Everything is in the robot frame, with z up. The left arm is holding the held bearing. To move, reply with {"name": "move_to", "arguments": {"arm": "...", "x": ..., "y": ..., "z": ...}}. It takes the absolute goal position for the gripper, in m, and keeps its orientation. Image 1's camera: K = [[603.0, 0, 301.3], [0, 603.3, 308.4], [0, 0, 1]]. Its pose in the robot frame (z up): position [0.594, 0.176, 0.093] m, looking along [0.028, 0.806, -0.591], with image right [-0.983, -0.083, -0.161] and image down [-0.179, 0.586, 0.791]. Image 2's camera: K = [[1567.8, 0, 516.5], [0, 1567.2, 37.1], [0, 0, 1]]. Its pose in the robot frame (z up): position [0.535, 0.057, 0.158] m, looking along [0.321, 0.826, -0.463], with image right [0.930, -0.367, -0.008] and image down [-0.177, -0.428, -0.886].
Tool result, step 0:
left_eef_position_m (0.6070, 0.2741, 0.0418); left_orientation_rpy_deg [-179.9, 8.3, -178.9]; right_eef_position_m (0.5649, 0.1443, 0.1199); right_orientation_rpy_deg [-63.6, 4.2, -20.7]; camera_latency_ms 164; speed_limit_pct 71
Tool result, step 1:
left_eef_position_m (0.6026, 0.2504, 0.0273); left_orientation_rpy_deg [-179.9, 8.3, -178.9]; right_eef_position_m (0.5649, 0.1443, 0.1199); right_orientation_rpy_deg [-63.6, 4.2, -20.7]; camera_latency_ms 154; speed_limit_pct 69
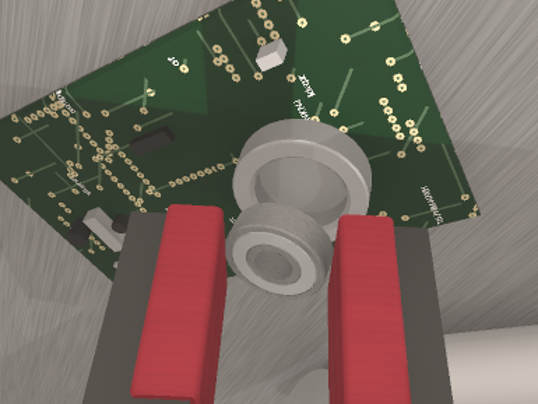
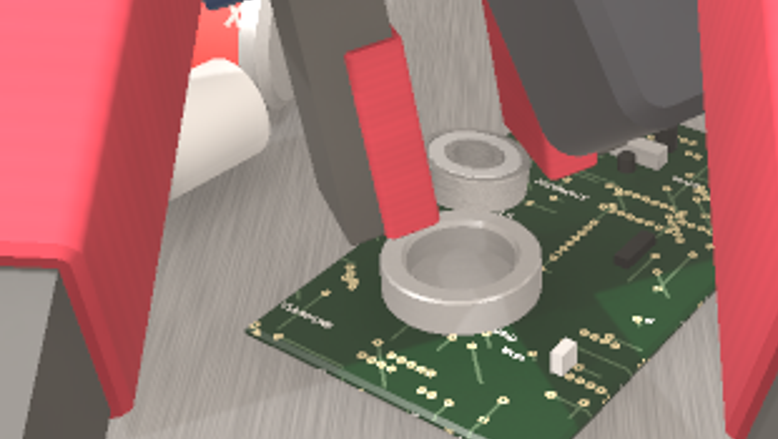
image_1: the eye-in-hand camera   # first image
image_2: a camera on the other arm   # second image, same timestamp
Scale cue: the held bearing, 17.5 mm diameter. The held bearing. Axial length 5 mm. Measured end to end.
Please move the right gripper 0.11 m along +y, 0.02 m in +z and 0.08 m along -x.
{"name": "move_to", "arguments": {"arm": "right", "x": 0.4849, "y": 0.2543, "z": 0.1399}}

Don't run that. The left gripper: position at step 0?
(0.6070, 0.2741, 0.0418)

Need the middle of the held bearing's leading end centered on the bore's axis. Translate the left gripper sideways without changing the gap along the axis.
{"name": "move_to", "arguments": {"arm": "left", "x": 0.6022, "y": 0.2550, "z": 0.0273}}
